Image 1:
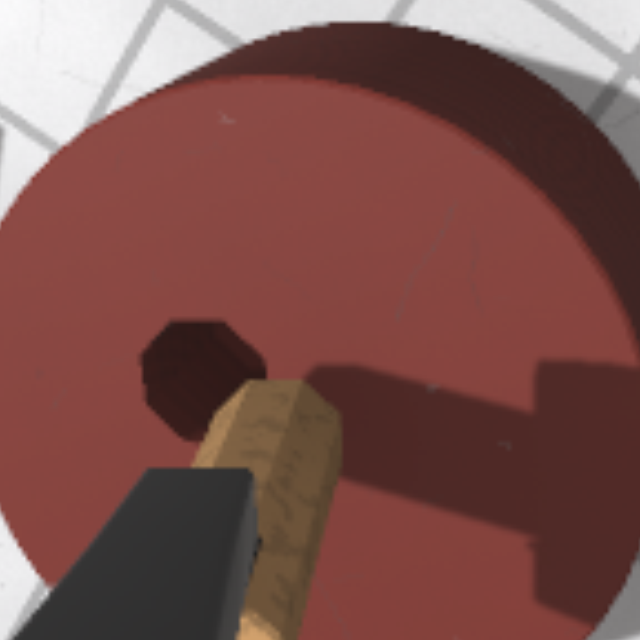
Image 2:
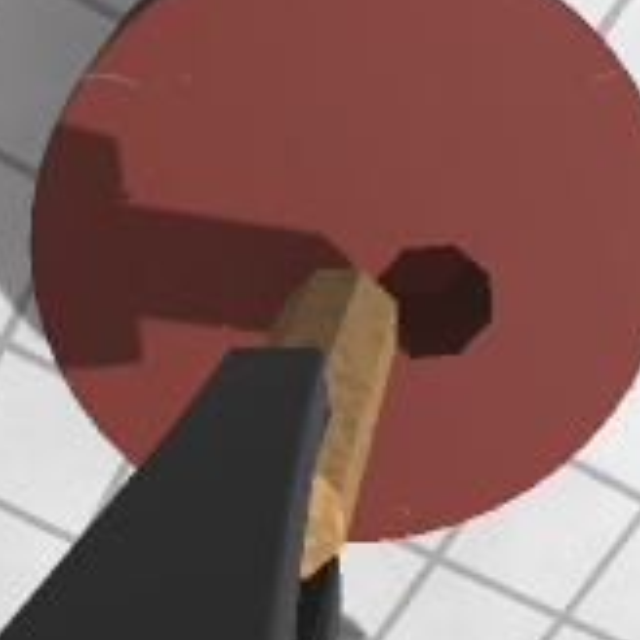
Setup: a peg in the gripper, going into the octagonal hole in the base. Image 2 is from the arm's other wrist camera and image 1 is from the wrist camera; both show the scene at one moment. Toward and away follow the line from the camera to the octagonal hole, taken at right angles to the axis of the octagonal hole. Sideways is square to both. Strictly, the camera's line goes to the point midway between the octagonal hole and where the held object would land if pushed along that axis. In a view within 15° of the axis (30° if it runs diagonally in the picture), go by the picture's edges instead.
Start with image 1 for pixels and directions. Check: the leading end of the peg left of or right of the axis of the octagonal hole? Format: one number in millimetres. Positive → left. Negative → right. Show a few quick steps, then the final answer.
Tip at (280, 435), octagonal hole at (204, 382)
Gap along the axis ≈ 8.9 mm
Pushed straight in, it lands at (303, 405)
Its miss has a component of 90.2 px right
Scale that way ≈ 8.32 px/mm
Offset = 90.2 / 8.32 = 10.8 mm
So: -10.8

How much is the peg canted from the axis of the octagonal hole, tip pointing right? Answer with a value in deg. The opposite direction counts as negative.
-7

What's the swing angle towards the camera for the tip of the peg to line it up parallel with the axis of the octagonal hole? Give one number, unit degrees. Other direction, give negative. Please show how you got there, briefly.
Tip at (280, 435)
10 mm back along its center line: (267, 472)
If it were straight, that would be at (250, 473)
The difference has a component of 10.2 px towards the camera
At about 7.79 px/mm, that's 10.2 / 7.79 = 1.3 mm
Its rear end leans asin(1.3 / 10) = 7° that way, so its tip points away from the camera
So: 7
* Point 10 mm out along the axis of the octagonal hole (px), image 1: (172, 415)
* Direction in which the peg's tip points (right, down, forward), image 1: [0.02, -0.45, 0.89]
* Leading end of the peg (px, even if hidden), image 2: (342, 318)
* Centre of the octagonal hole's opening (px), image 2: (432, 302)
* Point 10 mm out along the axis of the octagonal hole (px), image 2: (439, 330)
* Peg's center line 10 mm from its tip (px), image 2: (330, 351)
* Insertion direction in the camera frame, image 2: [-0.16, -0.43, 0.89]
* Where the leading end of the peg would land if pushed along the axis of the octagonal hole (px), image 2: (339, 294)

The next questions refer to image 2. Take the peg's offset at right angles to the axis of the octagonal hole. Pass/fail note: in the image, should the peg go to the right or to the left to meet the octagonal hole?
To the right
